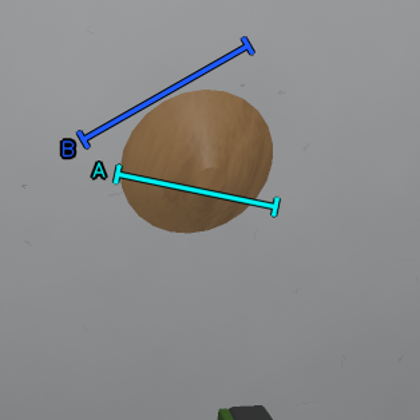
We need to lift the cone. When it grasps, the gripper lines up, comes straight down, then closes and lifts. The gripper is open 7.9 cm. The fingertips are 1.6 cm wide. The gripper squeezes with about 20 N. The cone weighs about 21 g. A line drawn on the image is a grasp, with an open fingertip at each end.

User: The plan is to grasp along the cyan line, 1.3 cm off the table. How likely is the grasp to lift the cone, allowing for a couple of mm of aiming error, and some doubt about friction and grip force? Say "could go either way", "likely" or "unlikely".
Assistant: unlikely
